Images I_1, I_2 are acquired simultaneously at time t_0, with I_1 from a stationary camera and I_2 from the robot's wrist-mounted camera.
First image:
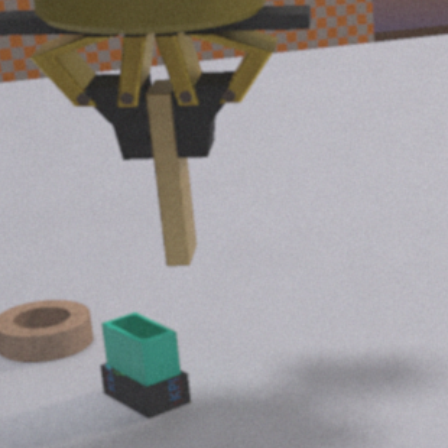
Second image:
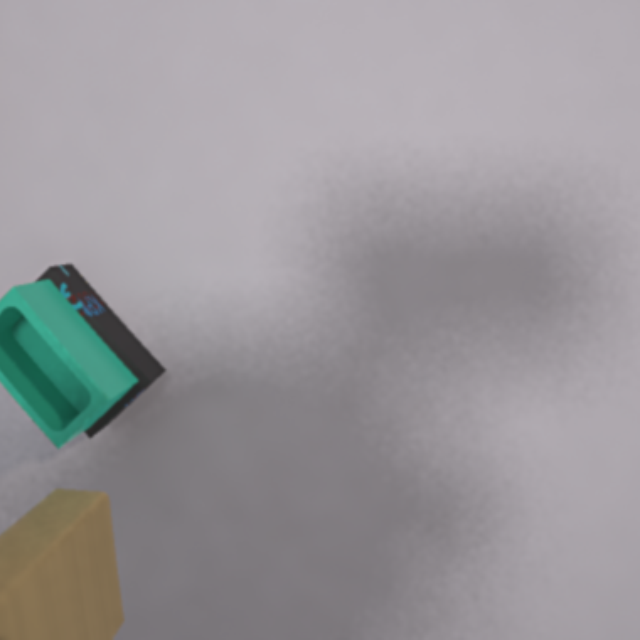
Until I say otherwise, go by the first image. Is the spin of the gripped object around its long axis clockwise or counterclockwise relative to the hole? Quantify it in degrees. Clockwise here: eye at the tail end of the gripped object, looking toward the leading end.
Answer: Clockwise, 42 deg
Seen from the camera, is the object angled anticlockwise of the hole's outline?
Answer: No
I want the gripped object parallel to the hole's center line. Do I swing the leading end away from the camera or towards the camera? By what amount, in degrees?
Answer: 0 deg
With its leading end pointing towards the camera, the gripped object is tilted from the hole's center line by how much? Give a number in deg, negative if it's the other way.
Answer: 0
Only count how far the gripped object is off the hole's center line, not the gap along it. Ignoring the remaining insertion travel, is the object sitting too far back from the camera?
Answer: No.
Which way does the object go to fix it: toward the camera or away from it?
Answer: Away from the camera, 25.6 mm.
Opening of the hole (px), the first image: (138, 326)
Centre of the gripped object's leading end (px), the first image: (181, 255)
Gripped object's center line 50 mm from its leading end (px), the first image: (167, 129)
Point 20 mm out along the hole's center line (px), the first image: (133, 281)
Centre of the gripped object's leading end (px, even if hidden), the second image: (89, 557)
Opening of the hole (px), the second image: (33, 369)
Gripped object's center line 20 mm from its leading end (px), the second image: (37, 616)
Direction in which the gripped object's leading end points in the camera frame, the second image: [0.03, 0.03, 1.00]
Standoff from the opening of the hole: 38.3 mm
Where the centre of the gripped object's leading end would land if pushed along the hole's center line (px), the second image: (155, 480)
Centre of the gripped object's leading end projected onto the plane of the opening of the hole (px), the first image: (191, 346)
